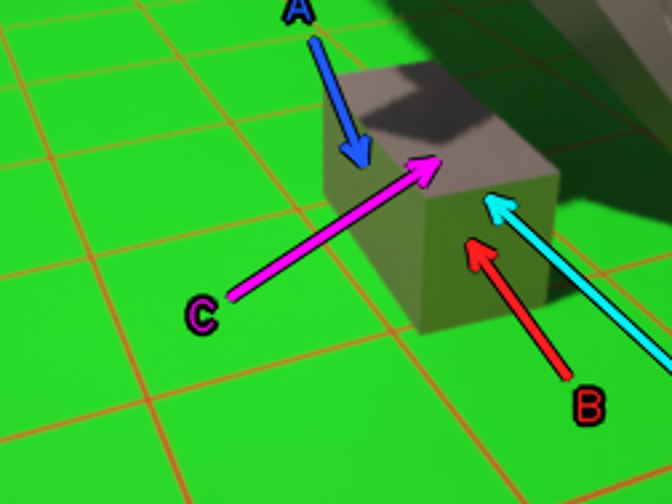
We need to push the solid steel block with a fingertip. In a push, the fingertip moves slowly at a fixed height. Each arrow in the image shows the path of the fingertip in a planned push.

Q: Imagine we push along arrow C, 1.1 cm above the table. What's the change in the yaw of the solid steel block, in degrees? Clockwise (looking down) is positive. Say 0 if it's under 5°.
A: 41
